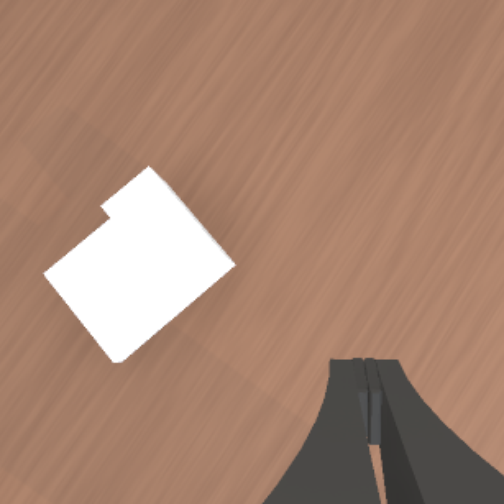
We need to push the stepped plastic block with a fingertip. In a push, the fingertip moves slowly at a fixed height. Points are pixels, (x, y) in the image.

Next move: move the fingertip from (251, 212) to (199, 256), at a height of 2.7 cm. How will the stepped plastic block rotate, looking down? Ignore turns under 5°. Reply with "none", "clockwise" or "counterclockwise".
clockwise
